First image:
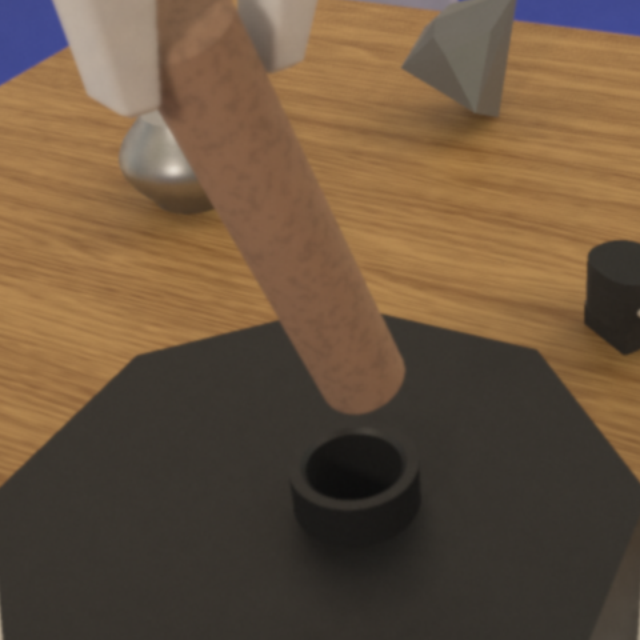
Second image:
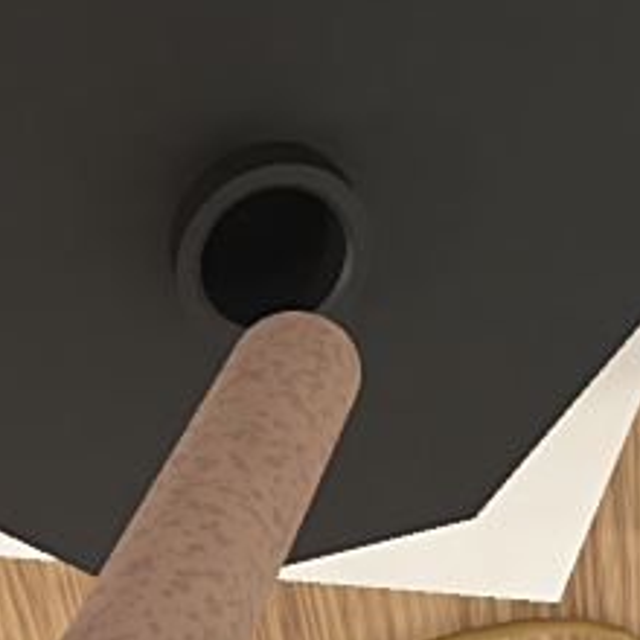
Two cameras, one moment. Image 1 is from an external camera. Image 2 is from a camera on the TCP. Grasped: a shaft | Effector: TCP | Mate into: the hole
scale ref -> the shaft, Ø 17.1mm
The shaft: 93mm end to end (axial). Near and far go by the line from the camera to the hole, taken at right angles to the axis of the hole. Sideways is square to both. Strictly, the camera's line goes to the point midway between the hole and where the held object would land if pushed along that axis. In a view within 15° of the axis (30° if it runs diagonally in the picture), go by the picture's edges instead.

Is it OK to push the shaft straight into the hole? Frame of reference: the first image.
No. Tilt the shaft's rear end 14 degrees right and 15 degrees away from the camera, pivoting on its tip. Move the shaft 3.8 mm left and 4.0 mm away from the camera. Then guide it straight in.
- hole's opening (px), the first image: [353, 462]
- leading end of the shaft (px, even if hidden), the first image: [365, 381]
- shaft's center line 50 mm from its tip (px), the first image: [277, 215]
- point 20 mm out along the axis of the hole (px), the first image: [346, 388]
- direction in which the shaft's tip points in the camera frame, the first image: [0.27, 0.64, 0.72]
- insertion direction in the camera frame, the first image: [0.05, 0.85, 0.53]
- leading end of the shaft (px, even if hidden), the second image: [296, 369]
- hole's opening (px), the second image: [273, 263]
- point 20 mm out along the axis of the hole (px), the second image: [296, 316]
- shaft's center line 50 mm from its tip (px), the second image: [203, 551]
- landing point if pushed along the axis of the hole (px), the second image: [269, 301]
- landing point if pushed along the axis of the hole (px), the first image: [373, 473]
